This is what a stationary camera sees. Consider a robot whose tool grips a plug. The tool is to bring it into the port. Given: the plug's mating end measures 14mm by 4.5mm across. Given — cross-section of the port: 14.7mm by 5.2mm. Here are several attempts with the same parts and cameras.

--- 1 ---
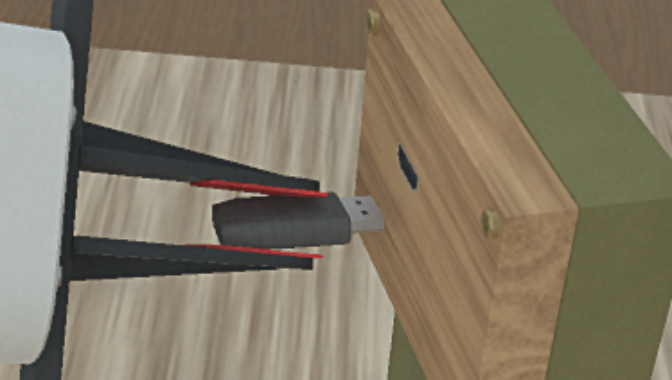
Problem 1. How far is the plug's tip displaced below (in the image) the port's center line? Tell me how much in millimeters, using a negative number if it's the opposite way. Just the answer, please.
10.4
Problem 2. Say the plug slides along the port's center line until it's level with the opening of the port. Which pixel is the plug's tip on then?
(404, 212)
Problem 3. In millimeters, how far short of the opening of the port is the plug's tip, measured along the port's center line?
6.9 mm

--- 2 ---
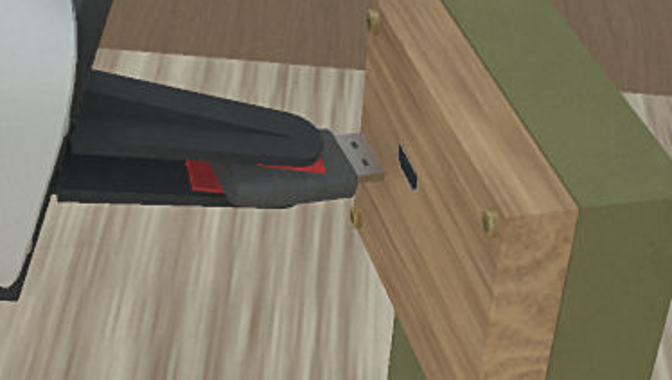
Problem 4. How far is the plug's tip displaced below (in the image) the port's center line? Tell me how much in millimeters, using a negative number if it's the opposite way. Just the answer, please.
-3.3
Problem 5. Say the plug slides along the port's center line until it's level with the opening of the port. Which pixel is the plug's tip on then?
(404, 155)
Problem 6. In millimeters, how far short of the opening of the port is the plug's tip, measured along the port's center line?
8.2 mm

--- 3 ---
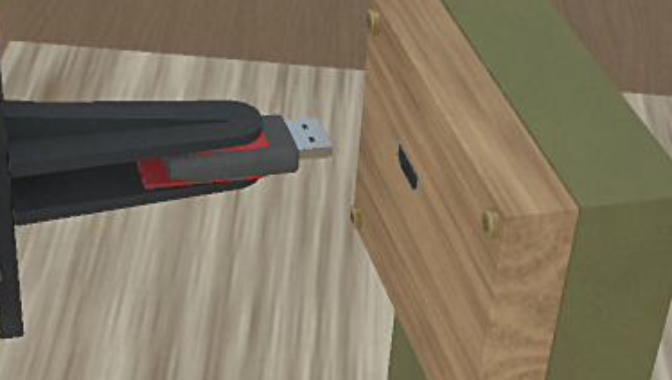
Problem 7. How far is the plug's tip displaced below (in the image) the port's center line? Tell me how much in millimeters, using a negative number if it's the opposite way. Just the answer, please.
-9.1
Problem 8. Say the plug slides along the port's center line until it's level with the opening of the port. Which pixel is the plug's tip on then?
(389, 133)
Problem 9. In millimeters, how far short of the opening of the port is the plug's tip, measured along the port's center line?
16.8 mm
